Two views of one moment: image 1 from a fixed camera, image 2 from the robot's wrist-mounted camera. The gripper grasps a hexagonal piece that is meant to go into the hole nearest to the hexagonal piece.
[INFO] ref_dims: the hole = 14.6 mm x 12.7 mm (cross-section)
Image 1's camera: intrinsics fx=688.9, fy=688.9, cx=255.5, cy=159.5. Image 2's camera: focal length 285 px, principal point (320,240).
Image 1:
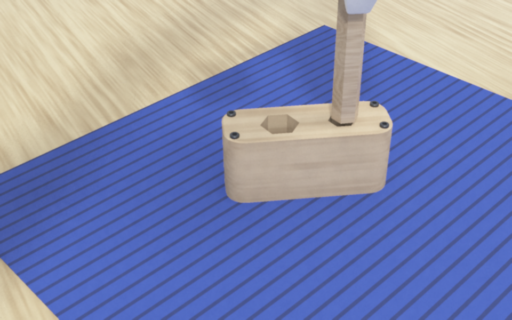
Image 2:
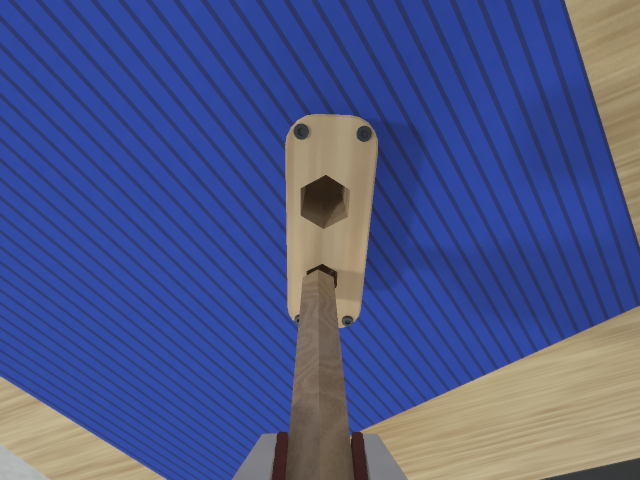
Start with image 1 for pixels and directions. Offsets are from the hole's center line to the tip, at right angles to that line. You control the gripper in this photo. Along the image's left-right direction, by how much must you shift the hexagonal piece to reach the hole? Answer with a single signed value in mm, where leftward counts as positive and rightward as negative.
+1 mm

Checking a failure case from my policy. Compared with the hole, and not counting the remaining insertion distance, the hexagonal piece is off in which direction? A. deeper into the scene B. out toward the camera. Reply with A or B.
B

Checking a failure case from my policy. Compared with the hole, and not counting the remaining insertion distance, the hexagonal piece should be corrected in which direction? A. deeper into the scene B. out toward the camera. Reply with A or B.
A
